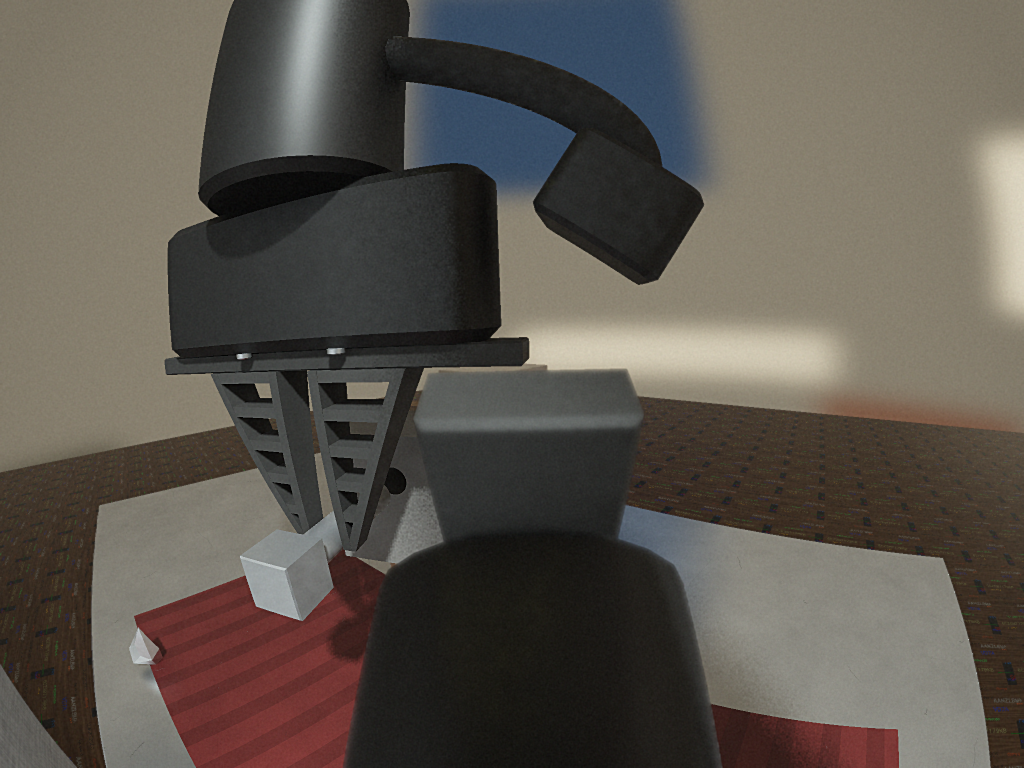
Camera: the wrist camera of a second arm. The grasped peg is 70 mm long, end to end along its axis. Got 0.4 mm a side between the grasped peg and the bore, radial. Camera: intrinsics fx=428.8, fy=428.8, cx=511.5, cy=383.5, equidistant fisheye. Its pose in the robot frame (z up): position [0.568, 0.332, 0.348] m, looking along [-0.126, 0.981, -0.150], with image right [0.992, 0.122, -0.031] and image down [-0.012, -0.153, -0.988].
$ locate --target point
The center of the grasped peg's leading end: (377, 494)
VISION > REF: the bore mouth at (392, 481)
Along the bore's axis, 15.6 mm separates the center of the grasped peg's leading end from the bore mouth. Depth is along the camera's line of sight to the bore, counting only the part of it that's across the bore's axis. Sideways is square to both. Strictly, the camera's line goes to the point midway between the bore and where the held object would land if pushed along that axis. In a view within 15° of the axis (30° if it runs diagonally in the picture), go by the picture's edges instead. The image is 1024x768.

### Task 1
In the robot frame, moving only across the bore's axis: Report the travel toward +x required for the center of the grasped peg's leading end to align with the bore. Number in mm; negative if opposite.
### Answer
0.0

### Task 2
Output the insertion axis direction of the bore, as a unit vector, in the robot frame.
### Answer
[0.03, 1.00, 0.00]

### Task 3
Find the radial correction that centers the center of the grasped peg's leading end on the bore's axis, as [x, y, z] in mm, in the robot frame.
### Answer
[0.0, 0.0, 0.0]

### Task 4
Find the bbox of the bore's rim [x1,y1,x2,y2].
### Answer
[379, 467, 406, 494]

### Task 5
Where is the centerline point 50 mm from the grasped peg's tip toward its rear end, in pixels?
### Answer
(307, 556)

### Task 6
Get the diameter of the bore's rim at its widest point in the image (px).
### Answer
29 px

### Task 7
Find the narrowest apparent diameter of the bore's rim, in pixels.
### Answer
24 px

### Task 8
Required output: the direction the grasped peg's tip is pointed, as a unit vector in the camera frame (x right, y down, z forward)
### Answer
[0.16, -0.15, 0.98]

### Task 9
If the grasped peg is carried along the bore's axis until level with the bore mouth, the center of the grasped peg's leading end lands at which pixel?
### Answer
(393, 481)

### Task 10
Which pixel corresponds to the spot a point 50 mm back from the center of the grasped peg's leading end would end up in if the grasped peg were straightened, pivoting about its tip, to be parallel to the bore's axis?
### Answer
(307, 556)
